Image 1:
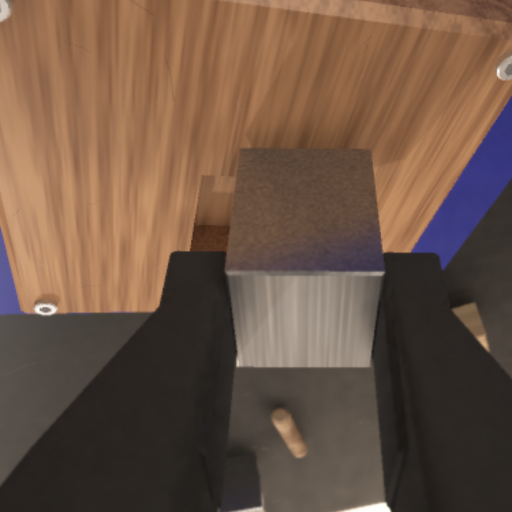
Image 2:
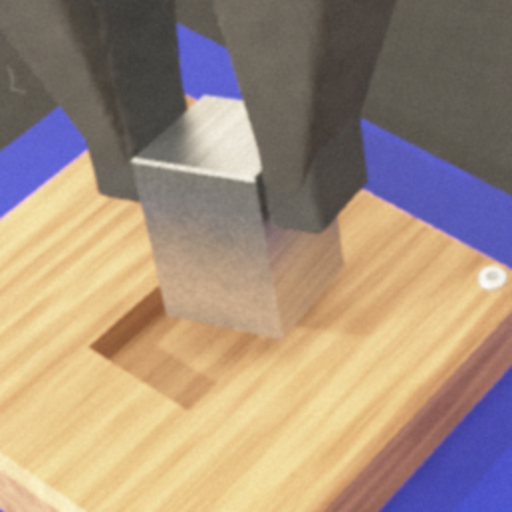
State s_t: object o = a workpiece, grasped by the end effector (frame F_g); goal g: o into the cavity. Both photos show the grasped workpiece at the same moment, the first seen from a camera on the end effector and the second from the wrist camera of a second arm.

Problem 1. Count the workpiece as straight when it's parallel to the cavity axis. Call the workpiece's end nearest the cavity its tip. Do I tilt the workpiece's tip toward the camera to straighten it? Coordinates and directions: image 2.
No.
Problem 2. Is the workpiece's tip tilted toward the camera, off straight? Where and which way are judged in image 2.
Yes.
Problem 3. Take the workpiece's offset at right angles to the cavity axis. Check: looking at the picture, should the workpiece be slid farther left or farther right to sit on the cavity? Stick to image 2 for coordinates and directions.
Farther left
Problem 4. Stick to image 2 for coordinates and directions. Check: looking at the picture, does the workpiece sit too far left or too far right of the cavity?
Too far right
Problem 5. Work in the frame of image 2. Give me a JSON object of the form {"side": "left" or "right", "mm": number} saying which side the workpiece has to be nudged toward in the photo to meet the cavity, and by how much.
{"side": "left", "mm": 13}
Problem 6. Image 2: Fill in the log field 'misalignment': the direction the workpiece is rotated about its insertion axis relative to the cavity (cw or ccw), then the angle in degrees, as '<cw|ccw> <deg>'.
ccw 13
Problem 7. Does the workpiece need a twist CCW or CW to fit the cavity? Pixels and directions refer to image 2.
It needs a 13° twist CW.
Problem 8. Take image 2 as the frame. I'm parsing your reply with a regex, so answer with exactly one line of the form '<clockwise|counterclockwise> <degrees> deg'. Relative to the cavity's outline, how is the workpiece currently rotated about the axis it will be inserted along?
counterclockwise 13 deg
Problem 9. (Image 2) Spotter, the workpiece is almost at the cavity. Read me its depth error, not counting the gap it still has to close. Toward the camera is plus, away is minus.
-2 mm
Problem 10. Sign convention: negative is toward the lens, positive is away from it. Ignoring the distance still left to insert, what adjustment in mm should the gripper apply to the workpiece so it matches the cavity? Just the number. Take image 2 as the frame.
-2
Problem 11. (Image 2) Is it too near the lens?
No
